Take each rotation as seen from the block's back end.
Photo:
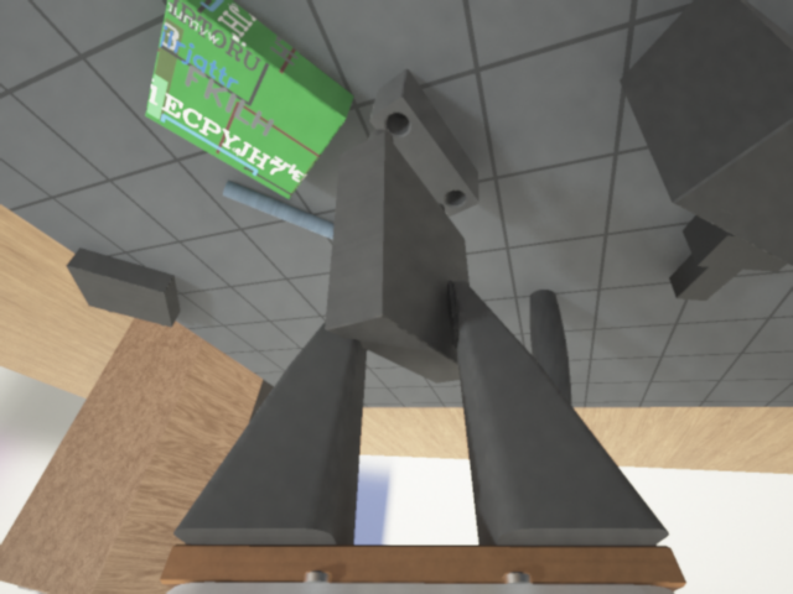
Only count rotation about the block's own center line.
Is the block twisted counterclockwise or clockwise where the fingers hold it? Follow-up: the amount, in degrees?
28° counterclockwise
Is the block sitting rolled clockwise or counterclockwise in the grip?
Counterclockwise
